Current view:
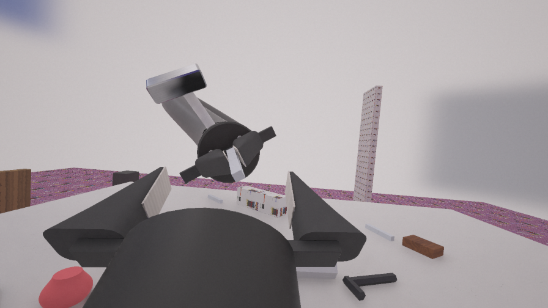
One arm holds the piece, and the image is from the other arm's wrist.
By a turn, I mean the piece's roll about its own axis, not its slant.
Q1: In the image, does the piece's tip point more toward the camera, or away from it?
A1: Toward
